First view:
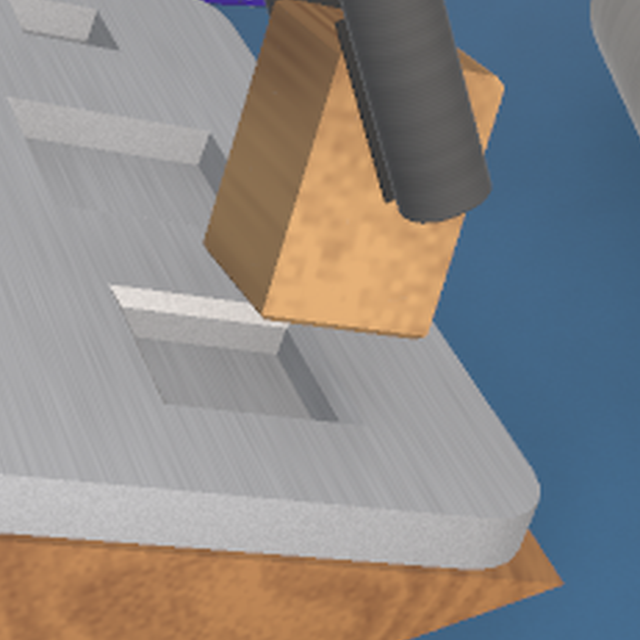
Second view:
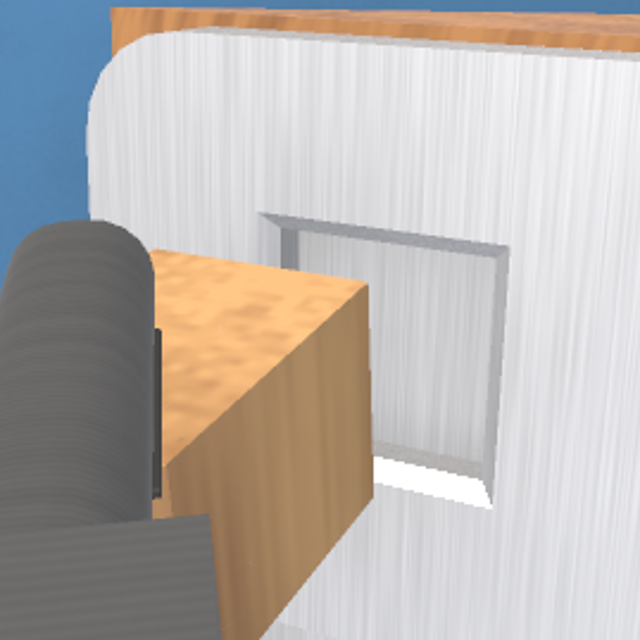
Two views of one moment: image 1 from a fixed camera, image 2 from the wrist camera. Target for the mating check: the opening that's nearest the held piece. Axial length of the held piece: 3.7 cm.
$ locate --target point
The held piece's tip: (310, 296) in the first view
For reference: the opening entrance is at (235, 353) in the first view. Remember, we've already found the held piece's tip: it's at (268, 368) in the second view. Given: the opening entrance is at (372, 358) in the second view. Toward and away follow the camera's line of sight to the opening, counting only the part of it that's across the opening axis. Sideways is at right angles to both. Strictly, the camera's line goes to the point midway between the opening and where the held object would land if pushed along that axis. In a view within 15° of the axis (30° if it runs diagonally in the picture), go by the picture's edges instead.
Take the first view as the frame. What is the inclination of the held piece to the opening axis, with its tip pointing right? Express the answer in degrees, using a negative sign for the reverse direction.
4

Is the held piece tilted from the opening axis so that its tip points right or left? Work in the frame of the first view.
right

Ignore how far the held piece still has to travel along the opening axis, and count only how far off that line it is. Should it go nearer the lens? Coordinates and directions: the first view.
Yes

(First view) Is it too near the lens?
No

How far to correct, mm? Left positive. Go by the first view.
6.6 mm

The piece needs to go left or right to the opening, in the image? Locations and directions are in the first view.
Left

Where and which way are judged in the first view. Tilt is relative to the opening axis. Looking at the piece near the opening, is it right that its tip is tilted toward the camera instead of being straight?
Yes

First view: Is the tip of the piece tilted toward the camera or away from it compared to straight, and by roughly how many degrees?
Toward the camera, 7°

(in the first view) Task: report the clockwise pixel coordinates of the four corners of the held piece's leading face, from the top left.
(209, 253), (353, 274), (415, 339), (263, 319)

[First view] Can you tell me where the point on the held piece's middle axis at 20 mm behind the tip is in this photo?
(353, 155)

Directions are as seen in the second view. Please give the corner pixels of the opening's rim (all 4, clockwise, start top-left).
(272, 231), (489, 262), (475, 487), (270, 441)

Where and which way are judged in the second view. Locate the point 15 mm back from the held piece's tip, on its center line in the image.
(191, 437)

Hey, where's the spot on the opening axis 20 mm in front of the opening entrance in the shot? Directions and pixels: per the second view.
(285, 422)

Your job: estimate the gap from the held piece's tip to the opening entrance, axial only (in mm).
10.5 mm

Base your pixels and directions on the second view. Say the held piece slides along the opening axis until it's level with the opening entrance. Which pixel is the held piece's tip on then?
(314, 339)

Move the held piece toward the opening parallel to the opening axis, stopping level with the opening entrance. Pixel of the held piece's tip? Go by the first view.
(285, 363)
